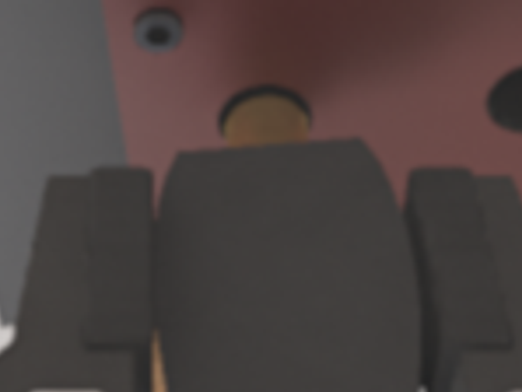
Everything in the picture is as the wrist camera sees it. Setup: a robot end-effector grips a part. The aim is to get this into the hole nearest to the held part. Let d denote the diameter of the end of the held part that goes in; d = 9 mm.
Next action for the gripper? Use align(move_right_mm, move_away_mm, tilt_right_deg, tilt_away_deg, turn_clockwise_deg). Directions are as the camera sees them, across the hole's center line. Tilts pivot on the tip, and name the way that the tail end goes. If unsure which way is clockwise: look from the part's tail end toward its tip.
align(-0.1, 0.1, 0, 0, 0)
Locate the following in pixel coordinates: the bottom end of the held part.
(266, 125)
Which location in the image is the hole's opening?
(264, 120)
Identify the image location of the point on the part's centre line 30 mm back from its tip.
(287, 340)
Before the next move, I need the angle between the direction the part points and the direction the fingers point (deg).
0 degrees
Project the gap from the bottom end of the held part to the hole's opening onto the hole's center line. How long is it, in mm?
1 mm
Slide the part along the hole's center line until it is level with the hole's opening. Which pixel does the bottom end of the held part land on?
(265, 119)
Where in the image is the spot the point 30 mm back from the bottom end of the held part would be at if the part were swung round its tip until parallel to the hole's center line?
(286, 340)
